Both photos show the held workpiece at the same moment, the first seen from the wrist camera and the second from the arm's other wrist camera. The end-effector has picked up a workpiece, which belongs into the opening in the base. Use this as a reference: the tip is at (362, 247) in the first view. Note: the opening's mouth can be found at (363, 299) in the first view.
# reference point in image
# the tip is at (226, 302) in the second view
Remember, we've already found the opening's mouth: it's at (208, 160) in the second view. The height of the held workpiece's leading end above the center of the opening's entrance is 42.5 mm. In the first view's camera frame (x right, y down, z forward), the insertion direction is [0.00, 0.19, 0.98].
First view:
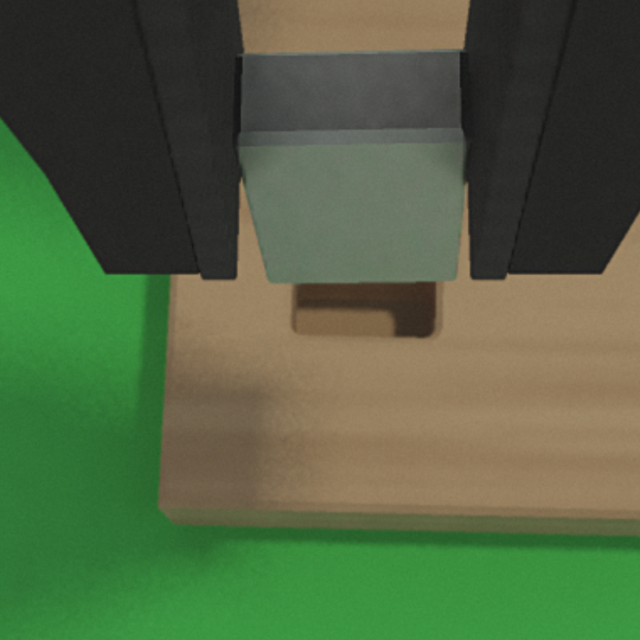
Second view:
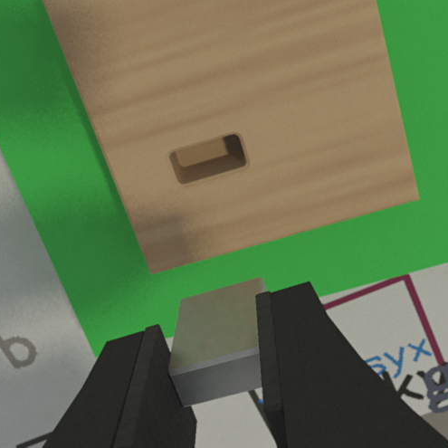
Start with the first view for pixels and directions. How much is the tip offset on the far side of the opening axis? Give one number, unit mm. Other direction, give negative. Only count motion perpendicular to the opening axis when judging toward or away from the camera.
-10

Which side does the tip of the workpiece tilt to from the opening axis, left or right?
right

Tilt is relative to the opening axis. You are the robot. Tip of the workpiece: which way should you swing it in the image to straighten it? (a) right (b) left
b

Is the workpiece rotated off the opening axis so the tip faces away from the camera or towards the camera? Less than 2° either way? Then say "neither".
towards
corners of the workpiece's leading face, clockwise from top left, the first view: (276, 217), (448, 214), (449, 277), (275, 280)
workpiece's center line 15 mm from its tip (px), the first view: (354, 148)
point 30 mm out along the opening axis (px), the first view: (365, 189)
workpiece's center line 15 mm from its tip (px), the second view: (223, 352)
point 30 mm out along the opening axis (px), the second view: (208, 218)
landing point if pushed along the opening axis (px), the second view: (221, 200)
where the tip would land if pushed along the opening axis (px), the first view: (360, 388)
